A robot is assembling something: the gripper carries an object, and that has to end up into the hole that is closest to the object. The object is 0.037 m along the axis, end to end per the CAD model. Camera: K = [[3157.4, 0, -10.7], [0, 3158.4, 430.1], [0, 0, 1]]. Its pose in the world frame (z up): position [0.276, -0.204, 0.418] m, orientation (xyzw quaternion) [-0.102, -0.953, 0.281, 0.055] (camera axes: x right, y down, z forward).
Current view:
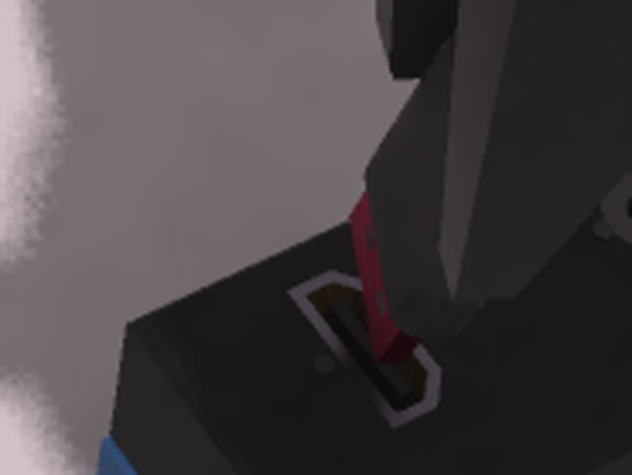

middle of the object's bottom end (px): [385, 289]
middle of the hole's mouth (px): [373, 342]
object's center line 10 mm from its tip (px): [419, 241]
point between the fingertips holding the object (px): [440, 167]
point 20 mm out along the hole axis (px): [409, 206]
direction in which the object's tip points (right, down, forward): [-0.16, 0.36, 0.92]
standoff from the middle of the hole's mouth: 7.9 mm
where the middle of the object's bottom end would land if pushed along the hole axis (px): [372, 341]
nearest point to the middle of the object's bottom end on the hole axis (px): [386, 290]
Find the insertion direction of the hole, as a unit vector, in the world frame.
[0.00, 0.00, -1.00]
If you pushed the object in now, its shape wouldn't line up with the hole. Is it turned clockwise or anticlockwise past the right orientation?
It's turned clockwise past it.
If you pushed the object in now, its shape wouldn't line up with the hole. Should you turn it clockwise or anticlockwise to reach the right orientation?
Turn it anticlockwise.
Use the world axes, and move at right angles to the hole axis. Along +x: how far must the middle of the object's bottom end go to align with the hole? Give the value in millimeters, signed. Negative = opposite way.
0.0
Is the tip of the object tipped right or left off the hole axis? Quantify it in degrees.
10° left
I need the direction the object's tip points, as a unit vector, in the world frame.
[0.07, -0.22, -0.97]
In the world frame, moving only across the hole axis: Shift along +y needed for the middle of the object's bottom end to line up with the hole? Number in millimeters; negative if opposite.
0.1
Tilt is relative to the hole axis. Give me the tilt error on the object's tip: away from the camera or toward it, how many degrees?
Away from the camera, 9°
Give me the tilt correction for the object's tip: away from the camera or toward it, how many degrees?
Toward the camera, 9°
